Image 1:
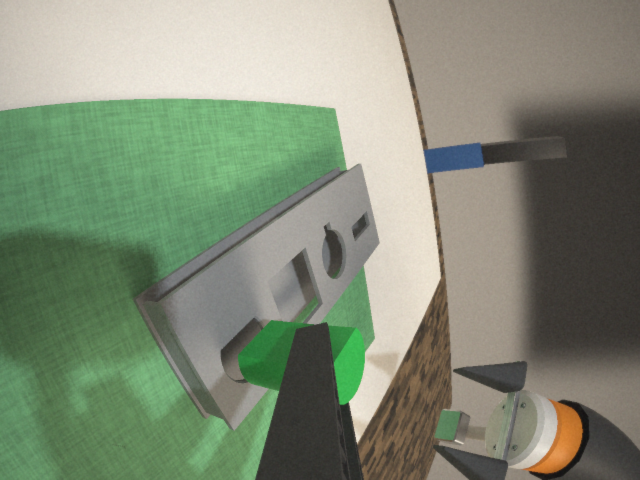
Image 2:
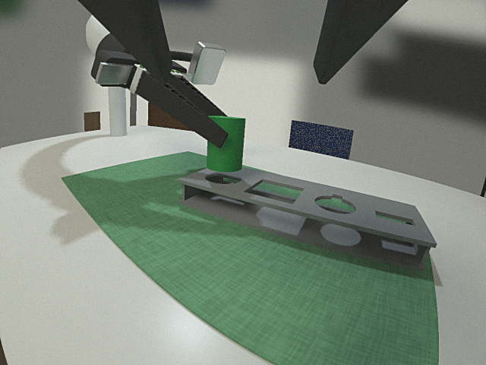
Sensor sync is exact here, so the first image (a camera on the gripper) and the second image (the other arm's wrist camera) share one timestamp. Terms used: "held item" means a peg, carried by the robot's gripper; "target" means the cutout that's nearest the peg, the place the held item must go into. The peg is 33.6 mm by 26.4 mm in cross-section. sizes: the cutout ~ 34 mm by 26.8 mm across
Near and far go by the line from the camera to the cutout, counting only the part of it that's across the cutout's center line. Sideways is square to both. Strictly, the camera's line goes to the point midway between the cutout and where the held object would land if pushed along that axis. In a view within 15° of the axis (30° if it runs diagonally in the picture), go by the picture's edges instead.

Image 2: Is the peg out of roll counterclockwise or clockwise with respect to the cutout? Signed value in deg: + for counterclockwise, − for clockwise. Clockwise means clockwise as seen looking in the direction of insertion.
0

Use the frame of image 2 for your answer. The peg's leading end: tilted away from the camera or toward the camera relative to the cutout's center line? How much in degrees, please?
0°

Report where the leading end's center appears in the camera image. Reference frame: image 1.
[262, 351]

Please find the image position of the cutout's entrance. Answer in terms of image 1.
[246, 348]

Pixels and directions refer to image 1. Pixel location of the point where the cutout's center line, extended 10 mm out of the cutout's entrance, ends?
[261, 351]

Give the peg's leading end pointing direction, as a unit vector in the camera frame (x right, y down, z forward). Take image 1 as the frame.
[-0.85, 0.05, 0.52]

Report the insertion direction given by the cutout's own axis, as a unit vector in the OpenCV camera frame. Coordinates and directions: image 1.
[-0.85, 0.05, 0.52]

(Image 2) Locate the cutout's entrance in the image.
[223, 177]

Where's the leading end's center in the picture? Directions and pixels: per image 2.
[224, 166]

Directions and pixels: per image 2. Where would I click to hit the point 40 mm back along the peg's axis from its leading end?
[226, 124]

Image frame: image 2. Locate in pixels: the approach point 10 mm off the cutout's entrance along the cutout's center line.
[224, 167]

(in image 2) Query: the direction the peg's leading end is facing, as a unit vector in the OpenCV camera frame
[-0.08, 0.94, 0.32]

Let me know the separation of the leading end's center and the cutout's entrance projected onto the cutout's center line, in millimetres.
11 mm

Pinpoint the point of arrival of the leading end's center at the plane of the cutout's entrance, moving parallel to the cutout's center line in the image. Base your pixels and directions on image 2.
[223, 177]

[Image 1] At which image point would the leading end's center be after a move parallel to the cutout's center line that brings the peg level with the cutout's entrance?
[246, 348]
